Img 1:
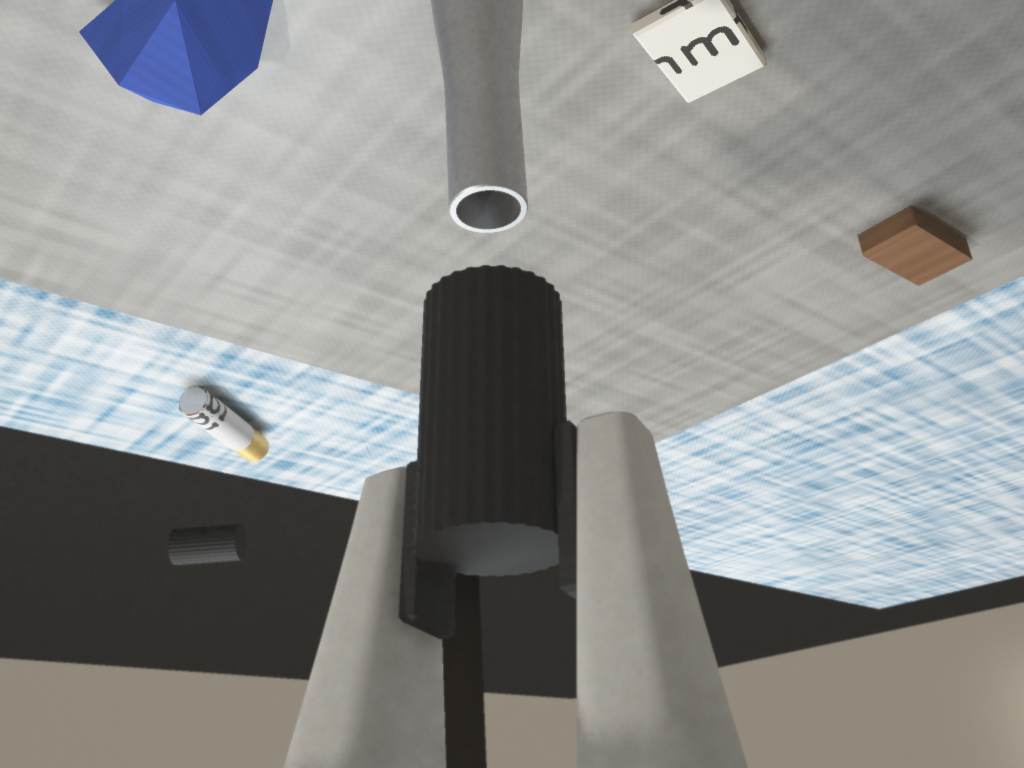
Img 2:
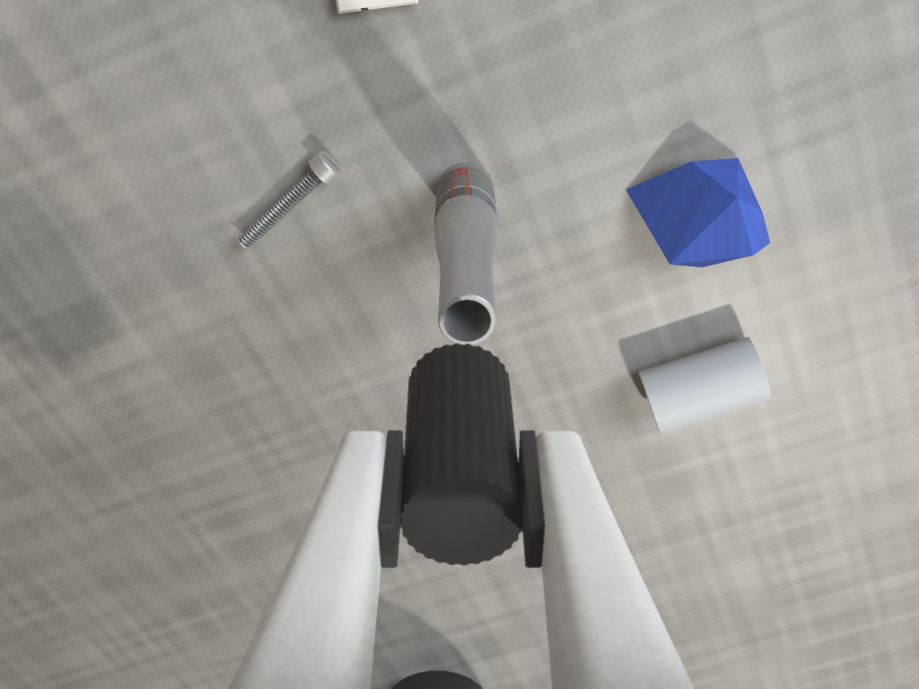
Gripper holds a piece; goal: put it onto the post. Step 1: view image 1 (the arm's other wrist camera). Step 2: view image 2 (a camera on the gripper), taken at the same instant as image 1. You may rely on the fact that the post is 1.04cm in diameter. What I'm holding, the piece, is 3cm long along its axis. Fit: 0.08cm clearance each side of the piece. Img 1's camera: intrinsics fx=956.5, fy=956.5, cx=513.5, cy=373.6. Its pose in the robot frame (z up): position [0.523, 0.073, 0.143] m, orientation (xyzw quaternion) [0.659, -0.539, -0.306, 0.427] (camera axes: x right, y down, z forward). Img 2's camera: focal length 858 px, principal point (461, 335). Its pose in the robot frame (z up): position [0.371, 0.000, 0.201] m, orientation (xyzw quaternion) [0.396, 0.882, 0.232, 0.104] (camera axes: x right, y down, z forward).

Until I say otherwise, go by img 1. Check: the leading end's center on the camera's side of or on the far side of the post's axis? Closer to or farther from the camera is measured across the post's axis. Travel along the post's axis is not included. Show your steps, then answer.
Img 1: leading end at (492, 305), post at (488, 210)
Img 2: leading end at (459, 385), post at (467, 321)
Let g be the gap along the axis, d the offset away from img 1's camera, and s the offset to the right in img 1
s ≈ -0.1 mm
In img 1 it looks 11.2 mm out along the axis: 0.8 g + 0.59 d = 11.2
In img 2 it looks 10.3 mm out along the axis: 0.48 g - 0.77 d - 0.42 s = 10.3
Solving: g = 16.3 mm, d = -3.1 mm
Answer: Camera's side
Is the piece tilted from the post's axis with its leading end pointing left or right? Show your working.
Leading end at (492, 305)
30 mm back along its center line: (492, 547)
If it were straight, that would be at (506, 551)
The difference has a component of 13.3 px left
At about 9.61 px/mm, that's 13.3 / 9.61 = 1.4 mm
Its tail end leans asin(1.4 / 30) = 3° that way, so its leading end points right
Answer: Right
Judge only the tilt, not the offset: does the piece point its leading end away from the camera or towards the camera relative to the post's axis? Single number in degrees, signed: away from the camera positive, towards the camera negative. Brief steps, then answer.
Leading end at (492, 305)
30 mm back along its center line: (492, 547)
If it were straight, that would be at (506, 551)
The difference has a component of 4.6 px towards the camera
At about 2.75 px/mm, that's 4.6 / 2.75 = 1.7 mm
Its tail end leans asin(1.7 / 30) = 3° that way, so its leading end points away from the camera
Answer: 3
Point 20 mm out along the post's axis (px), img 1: (496, 345)
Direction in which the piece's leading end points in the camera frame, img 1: [-0.01, -0.87, 0.50]
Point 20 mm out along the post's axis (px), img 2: (467, 381)
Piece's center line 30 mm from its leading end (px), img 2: (461, 520)
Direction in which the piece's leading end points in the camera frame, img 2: [-0.01, -0.55, 0.83]
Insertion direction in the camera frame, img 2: [0.00, -0.49, 0.87]
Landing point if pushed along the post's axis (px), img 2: (459, 335)
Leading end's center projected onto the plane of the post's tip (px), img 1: (486, 194)
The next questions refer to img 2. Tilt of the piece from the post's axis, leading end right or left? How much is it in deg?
Left, 1 degree
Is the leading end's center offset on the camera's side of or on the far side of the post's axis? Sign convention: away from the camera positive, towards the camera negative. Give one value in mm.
2.9
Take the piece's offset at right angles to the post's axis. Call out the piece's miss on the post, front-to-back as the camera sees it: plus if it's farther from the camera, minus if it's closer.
+2.9 mm
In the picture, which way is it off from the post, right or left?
left
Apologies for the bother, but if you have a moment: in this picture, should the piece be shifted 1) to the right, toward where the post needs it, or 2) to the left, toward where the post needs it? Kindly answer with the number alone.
1
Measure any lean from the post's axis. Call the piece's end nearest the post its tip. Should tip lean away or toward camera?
away
